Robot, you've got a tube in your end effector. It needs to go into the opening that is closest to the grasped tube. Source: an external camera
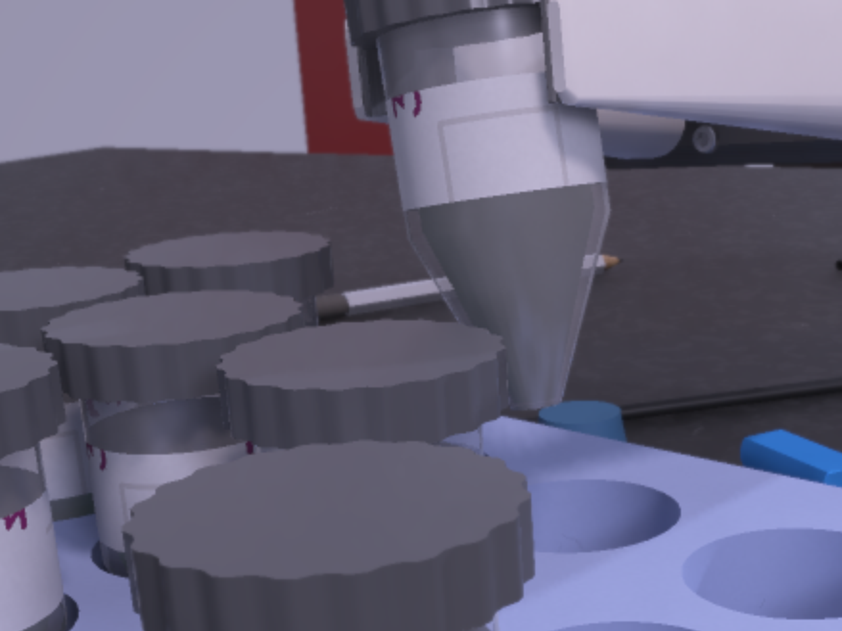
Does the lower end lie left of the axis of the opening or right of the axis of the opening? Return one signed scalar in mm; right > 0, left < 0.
-4.8

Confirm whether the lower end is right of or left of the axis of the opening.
Left

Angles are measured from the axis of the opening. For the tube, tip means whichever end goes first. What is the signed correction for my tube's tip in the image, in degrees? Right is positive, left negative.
-6°

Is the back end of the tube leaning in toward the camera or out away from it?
away

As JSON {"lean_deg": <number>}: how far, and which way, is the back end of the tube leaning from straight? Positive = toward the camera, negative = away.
{"lean_deg": -9}

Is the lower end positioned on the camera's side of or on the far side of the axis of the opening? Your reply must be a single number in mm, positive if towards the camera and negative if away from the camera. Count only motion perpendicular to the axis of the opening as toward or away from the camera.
+6.8

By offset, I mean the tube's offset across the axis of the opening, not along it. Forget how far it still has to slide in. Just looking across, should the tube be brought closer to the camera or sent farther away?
farther away
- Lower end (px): (536, 405)
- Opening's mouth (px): (576, 513)
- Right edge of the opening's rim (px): (680, 508)
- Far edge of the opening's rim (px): (573, 479)
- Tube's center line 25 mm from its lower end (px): (508, 219)
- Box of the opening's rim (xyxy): [472, 479, 681, 552]
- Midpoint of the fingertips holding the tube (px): (448, 58)
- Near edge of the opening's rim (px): (579, 552)
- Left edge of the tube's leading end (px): (511, 409)
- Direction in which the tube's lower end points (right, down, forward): [0.14, 0.98, 0.15]
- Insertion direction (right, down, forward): [0.04, 0.95, 0.30]
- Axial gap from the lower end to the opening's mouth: 18.2 mm
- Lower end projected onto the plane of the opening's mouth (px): (542, 532)
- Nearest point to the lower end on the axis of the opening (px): (570, 390)
